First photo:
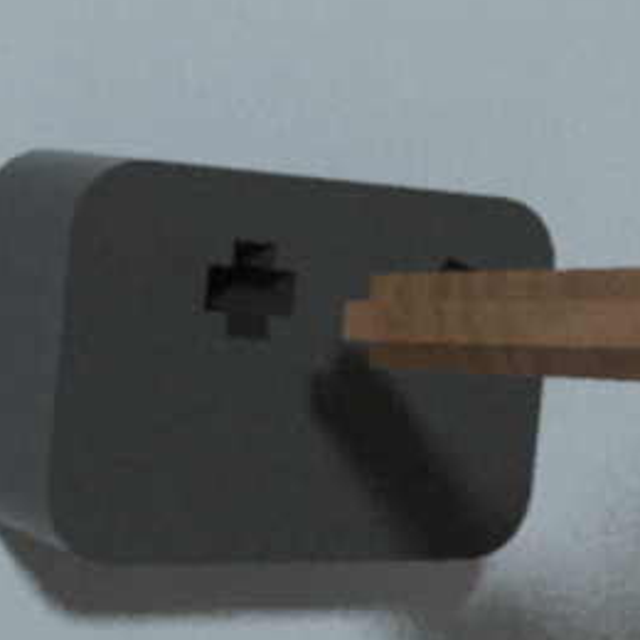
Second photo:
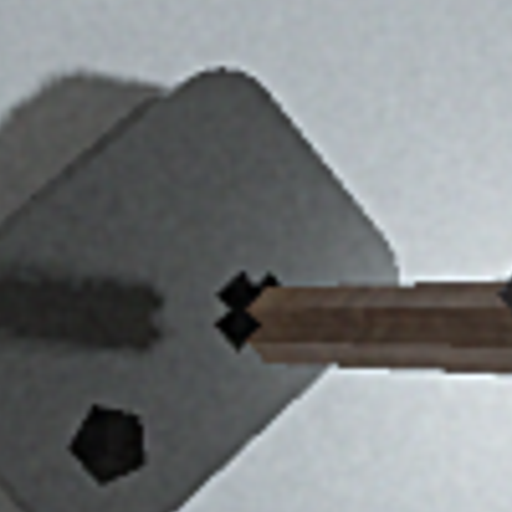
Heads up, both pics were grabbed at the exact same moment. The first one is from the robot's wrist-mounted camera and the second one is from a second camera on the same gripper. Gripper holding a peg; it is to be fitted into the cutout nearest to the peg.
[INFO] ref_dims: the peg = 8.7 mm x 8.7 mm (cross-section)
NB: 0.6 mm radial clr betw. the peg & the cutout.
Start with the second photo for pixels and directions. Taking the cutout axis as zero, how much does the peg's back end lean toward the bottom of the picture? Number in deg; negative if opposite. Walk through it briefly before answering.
Leading end at (281, 326)
30 mm back along its center line: (411, 327)
If it were straight, that would be at (373, 327)
The difference has a component of 0.5 px toward the top of the picture
At about 10.1 px/mm, that's 0.5 / 10.1 = 0.0 mm
Its back end leans asin(0.0 / 30) = 0° that way
Final answer: 0
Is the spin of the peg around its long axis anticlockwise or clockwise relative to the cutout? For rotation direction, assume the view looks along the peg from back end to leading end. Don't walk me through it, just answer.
Anticlockwise
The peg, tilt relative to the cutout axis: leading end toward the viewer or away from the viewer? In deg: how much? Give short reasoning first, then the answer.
If it were straight, the peg would be seen about 18° from end-on
It's seen about 26° from end-on
Its back end leans 26 - 18 = 8° away from the viewer, so its leading end points toward the viewer
Final answer: Toward, 8°
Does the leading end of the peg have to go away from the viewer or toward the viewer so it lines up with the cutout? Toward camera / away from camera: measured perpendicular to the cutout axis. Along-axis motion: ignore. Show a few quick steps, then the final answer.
The second photo: leading end at (281, 326), cutout at (253, 312)
The first photo: leading end at (386, 321), cutout at (251, 291)
Let g be the gap along the axis, d the offset away from the second photo's camera, and s the offset downward in the second photo
s ≈ 1.6 mm
In the second photo it looks 3.1 mm out along the axis: 0.29 g + 0.96 d - 0.01 s = 3.1
In the first photo it looks 12.7 mm out along the axis: 0.47 g - 0.72 d + 0.5 s = 12.7
Solving: g = 20.7 mm, d = -3.0 mm
Final answer: Away
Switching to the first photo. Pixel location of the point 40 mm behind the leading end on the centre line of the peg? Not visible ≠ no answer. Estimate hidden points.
(607, 324)
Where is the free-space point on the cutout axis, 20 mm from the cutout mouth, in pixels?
(353, 311)
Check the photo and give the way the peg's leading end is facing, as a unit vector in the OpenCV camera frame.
[-0.54, -0.02, 0.84]
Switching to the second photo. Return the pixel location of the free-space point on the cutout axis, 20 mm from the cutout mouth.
(304, 311)
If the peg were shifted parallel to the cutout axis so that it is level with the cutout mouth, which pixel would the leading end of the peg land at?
(231, 325)
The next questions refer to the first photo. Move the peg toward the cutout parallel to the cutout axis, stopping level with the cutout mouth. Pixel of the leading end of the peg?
(279, 300)
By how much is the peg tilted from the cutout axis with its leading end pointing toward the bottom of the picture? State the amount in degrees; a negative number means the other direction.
4
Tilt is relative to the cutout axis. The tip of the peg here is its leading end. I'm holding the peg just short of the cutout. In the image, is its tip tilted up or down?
Down
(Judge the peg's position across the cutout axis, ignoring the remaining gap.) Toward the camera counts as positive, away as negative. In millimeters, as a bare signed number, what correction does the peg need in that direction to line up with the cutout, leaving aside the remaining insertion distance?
3.4
